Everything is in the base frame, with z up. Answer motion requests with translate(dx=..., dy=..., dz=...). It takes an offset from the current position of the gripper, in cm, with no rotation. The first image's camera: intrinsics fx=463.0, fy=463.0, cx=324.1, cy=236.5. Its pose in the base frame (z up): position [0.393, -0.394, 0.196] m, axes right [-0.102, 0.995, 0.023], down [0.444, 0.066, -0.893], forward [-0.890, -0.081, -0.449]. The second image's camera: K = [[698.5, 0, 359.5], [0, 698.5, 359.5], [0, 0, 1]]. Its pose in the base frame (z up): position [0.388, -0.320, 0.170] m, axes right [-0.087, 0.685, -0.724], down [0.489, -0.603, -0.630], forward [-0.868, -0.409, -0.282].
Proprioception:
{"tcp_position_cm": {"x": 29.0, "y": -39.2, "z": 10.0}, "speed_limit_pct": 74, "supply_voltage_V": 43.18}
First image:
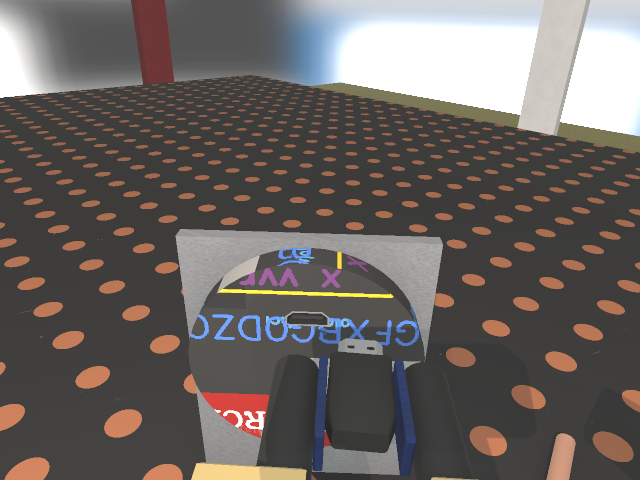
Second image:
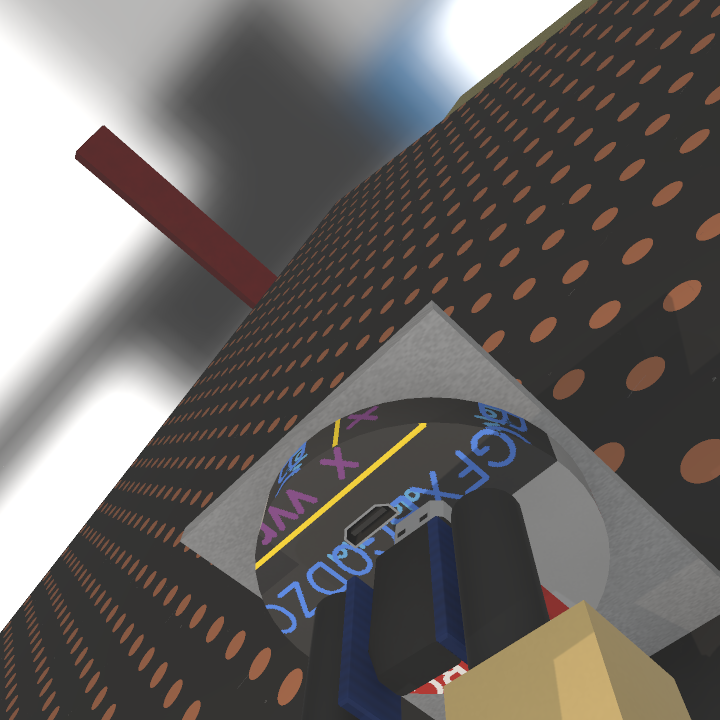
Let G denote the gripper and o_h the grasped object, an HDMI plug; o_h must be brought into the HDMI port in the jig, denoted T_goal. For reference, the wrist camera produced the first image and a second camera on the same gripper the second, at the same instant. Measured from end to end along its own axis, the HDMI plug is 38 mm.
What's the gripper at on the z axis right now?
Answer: 10.0 cm
